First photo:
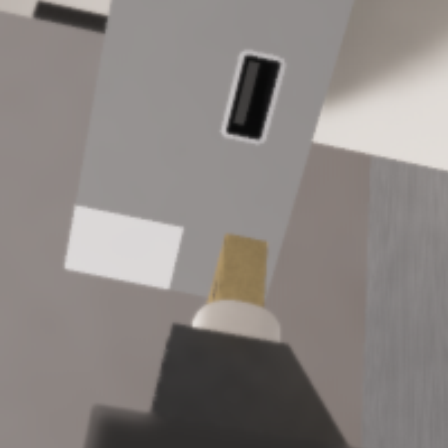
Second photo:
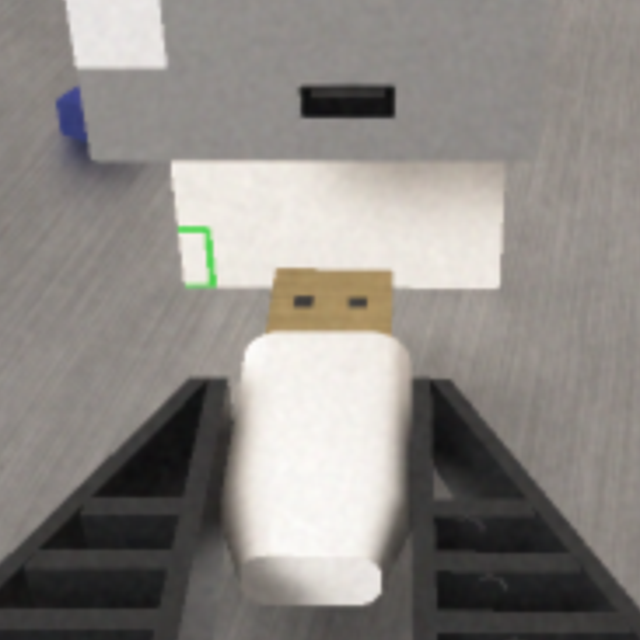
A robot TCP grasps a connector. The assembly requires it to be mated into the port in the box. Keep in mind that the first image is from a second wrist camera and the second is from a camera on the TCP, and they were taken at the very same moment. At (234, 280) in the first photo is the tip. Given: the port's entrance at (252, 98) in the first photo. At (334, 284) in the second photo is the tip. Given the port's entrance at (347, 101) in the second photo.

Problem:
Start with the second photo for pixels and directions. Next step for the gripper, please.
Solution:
It's lined up and straight, so push it straight in.

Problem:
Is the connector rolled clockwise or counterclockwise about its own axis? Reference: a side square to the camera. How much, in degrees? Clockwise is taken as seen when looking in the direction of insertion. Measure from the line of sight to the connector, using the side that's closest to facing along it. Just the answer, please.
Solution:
Counterclockwise, 5.2°
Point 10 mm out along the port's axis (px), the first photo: (249, 138)
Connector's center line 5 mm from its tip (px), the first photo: (231, 311)
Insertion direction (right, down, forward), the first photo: [0.03, -0.55, 0.84]
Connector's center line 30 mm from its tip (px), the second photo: (316, 510)
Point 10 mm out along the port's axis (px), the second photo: (344, 141)
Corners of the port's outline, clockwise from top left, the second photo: (299, 85), (395, 85), (395, 118), (301, 117)
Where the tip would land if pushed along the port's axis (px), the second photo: (349, 101)
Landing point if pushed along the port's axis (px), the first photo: (252, 97)
